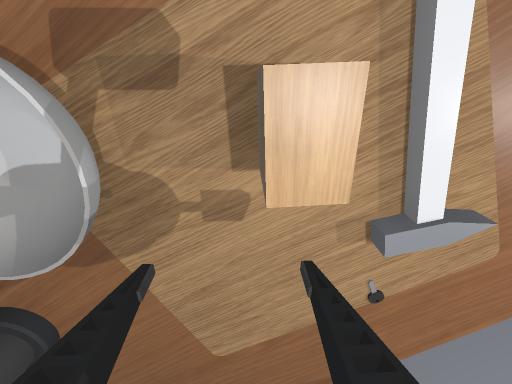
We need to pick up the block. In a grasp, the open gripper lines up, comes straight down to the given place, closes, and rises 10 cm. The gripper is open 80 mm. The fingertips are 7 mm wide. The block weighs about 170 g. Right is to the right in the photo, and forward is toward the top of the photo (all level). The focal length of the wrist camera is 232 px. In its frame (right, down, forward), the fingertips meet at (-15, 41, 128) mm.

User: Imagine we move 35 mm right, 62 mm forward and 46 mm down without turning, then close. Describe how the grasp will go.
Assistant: It's held firmly, and lifts cleanly.

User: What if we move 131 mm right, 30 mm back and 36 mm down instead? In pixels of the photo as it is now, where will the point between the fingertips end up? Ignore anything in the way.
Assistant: (405, 258)

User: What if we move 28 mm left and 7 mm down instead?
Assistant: (179, 259)
